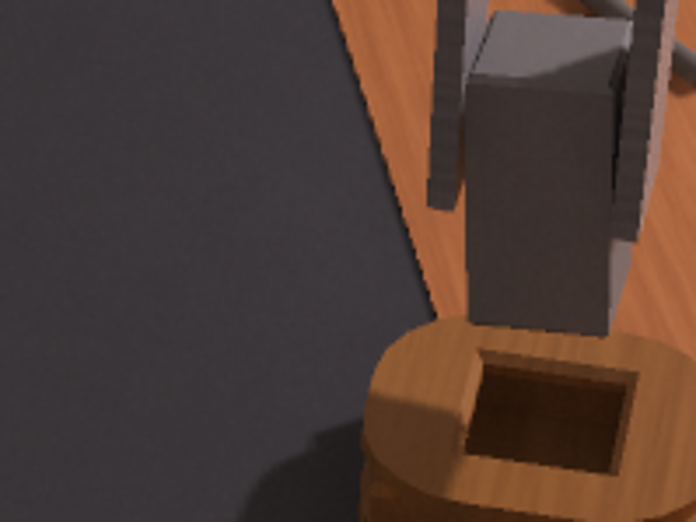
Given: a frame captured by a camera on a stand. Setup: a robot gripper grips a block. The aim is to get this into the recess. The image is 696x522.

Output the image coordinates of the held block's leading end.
(550, 296)
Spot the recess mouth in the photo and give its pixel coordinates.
(545, 411)
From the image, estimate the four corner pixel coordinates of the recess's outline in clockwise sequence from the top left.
(484, 355), (628, 376), (609, 469), (460, 446)
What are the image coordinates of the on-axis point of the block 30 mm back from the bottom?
(551, 89)
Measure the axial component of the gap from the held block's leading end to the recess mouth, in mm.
16.9 mm
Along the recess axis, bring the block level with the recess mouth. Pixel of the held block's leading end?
(540, 399)
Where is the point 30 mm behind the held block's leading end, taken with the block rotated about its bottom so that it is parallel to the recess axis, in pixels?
(569, 100)
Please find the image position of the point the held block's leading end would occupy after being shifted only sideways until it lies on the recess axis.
(555, 308)
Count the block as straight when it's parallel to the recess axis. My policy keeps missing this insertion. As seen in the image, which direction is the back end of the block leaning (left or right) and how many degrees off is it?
Left, 4 degrees
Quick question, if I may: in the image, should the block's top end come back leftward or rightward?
It should come back 4° rightward.
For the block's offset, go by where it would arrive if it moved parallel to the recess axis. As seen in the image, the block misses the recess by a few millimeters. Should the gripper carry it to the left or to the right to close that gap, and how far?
To the right, 0.9 mm
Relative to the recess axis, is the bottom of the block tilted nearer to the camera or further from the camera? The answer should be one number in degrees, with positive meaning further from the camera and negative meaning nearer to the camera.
-5
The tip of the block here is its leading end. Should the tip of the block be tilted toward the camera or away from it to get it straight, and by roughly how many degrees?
Away from the camera, 5°
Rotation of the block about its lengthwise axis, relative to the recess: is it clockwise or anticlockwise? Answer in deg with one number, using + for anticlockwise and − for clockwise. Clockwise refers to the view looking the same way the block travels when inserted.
-2
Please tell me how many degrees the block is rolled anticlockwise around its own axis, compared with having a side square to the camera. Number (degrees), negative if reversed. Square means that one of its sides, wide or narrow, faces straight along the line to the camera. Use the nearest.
-10
